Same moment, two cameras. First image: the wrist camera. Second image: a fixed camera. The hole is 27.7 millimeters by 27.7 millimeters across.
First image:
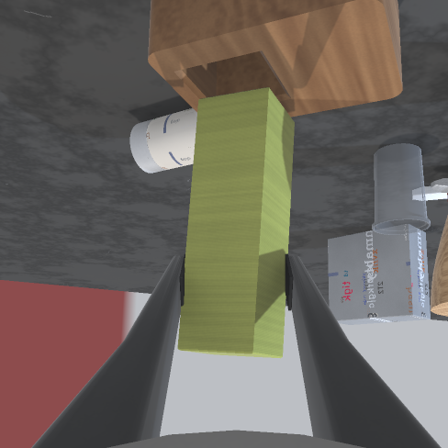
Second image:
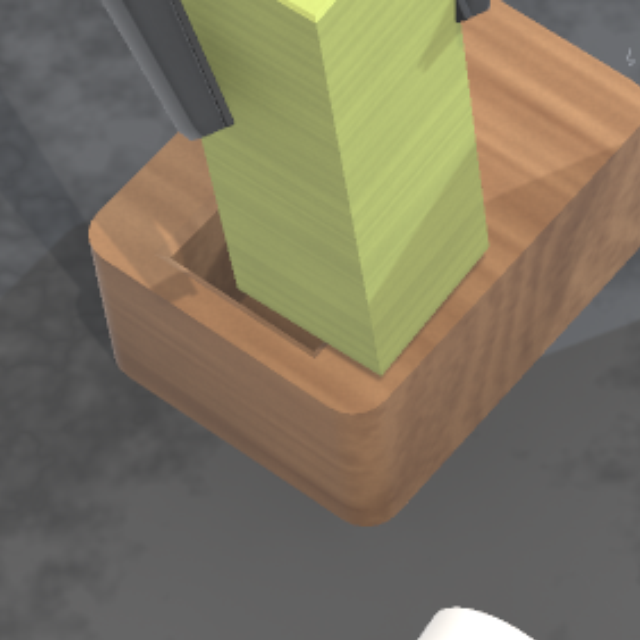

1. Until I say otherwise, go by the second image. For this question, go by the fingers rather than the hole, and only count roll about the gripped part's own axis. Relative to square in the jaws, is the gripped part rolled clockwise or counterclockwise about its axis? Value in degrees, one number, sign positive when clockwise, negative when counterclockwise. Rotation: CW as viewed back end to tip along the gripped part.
-24.6
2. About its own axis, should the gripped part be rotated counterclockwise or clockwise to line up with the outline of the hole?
Clockwise
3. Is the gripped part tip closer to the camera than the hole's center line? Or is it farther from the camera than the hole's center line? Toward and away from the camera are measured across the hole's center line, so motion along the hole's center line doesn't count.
Closer
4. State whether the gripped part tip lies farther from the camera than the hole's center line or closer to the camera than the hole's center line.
Closer
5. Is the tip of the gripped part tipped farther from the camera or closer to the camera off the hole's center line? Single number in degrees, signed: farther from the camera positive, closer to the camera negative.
2.3
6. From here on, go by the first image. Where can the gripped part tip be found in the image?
[248, 110]
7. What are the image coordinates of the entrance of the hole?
[235, 85]
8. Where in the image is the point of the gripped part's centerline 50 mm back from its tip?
[239, 243]
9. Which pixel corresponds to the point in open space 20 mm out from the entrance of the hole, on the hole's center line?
[234, 139]
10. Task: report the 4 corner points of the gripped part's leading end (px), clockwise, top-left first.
[200, 98], [268, 87], [292, 120], [231, 129]
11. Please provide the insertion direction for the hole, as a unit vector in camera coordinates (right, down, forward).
[0.01, -0.98, 0.20]
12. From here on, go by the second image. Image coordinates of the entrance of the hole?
[300, 236]
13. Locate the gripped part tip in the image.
[363, 269]
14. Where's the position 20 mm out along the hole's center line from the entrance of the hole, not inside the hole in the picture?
[289, 157]
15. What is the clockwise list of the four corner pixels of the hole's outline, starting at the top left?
[287, 131], [430, 221], [313, 345], [169, 252]
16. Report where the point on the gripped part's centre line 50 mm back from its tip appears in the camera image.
[328, 74]
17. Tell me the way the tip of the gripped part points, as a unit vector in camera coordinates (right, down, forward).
[0.04, 0.43, 0.90]
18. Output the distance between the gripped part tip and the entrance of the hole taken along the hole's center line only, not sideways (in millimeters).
2.7 mm
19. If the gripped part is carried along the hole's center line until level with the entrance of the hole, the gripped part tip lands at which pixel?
[364, 279]
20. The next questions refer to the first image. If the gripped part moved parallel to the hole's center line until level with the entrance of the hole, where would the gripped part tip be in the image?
[248, 103]
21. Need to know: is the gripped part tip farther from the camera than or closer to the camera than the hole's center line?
Farther
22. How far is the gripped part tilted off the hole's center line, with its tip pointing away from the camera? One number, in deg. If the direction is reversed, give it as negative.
-1.3
